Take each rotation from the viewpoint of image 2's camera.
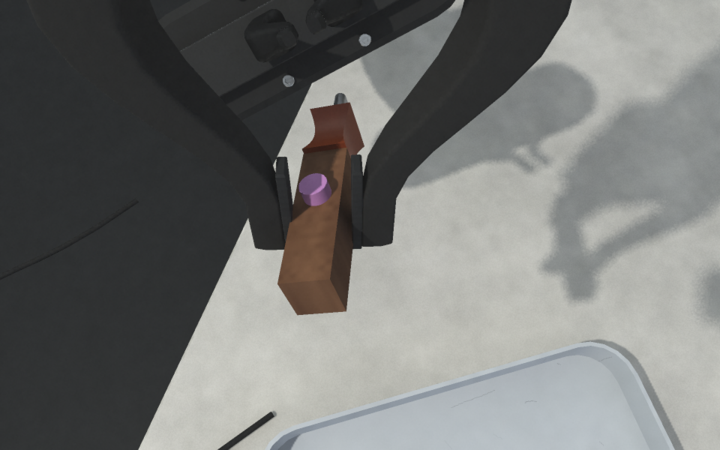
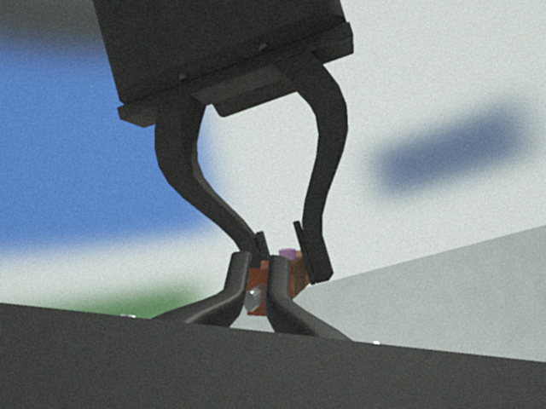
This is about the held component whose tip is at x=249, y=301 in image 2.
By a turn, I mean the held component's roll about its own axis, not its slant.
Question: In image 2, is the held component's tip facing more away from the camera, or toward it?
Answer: toward
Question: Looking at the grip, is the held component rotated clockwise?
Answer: yes
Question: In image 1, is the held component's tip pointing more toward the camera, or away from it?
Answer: away
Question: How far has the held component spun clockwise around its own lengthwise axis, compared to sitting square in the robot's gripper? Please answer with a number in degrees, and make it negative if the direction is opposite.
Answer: 15
